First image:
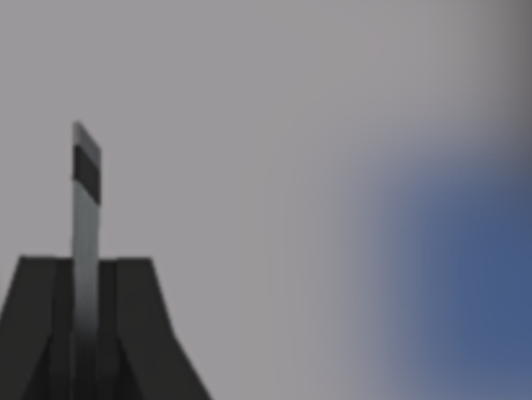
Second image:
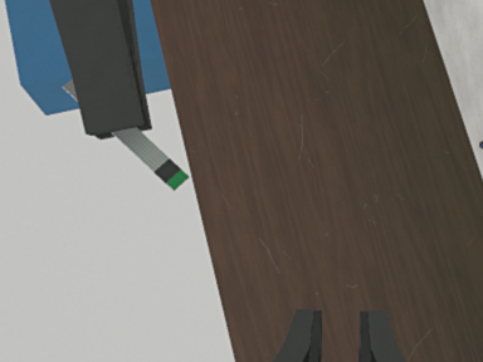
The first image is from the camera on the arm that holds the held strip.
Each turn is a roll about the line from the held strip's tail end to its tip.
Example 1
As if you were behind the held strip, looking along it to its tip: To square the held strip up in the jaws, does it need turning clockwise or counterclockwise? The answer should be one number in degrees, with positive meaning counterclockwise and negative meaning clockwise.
-24
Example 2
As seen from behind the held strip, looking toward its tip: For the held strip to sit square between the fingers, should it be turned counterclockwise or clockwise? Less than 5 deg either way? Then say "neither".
Clockwise
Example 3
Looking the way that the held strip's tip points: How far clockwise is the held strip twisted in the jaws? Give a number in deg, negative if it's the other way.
-24
